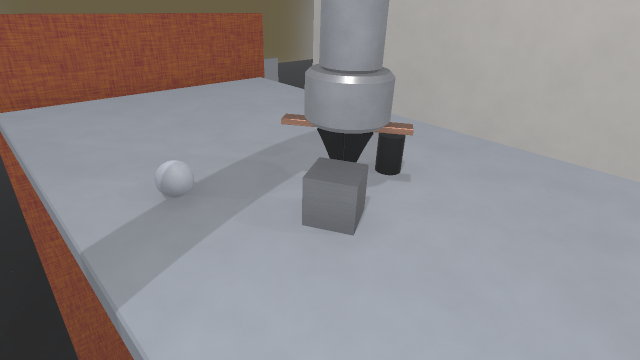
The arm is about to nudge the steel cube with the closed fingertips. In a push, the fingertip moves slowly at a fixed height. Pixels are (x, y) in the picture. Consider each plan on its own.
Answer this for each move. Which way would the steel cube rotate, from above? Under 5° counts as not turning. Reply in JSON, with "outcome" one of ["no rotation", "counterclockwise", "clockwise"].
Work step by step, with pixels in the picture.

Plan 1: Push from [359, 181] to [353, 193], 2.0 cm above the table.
Center of mass: [335, 194]
Looking along the push, its line passes 1.3 cm left of the center of mass.
Pushing on the left turns it clockwise.
Answer: {"outcome": "clockwise"}

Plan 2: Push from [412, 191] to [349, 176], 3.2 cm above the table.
Center of mass: [335, 194]
Looking along the push, its line passes 2.2 cm right of the center of mass.
Pushing on the right turns it counterclockwise.
Answer: {"outcome": "counterclockwise"}

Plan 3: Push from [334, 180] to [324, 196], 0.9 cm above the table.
Center of mass: [335, 194]
Looking along the push, its line passes 1.5 cm right of the center of mass.
Pushing on the right turns it counterclockwise.
Answer: {"outcome": "counterclockwise"}

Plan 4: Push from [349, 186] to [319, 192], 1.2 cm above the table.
Center of mass: [335, 194]
Looking along the push, its line passes 2.7 cm right of the center of mass.
Pushing on the right turns it counterclockwise.
Answer: {"outcome": "counterclockwise"}

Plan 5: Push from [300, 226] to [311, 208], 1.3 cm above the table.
Center of mass: [335, 194]
Looking along the push, its line passes 1.7 cm left of the center of mass.
Pushing on the left turns it clockwise.
Answer: {"outcome": "clockwise"}
